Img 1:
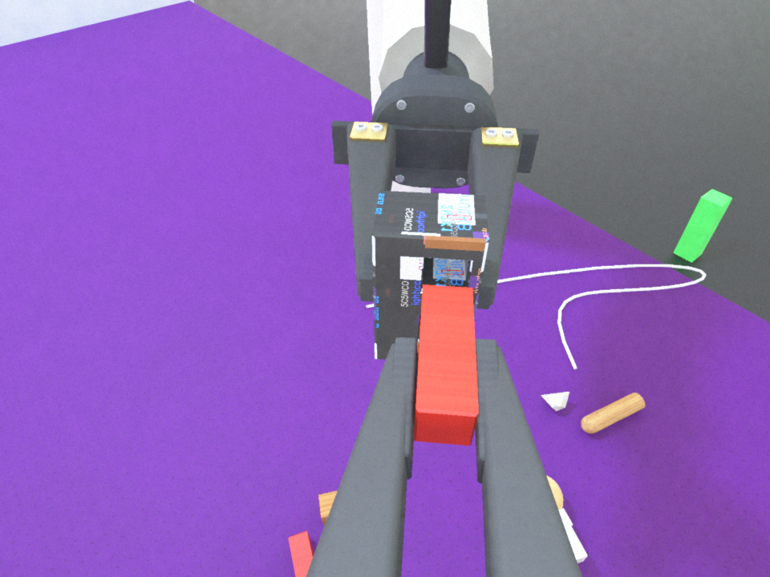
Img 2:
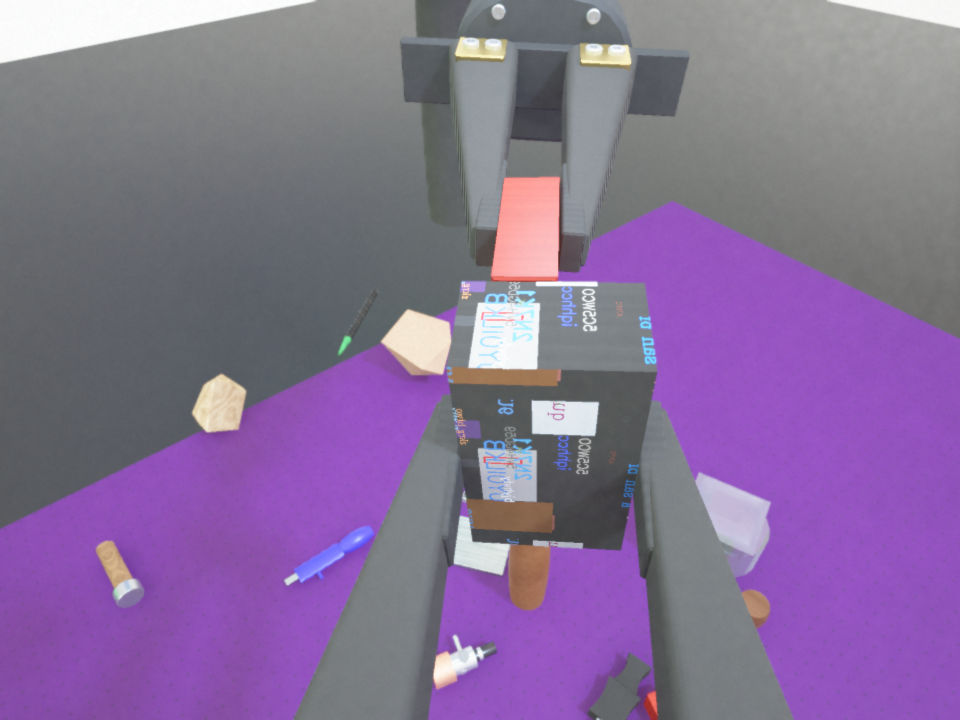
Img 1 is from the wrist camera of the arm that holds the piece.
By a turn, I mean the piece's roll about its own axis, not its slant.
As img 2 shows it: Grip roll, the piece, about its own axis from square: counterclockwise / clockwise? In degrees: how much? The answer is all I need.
counterclockwise, 4°
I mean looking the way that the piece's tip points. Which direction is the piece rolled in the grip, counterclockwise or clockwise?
clockwise
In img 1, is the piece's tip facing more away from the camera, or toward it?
away
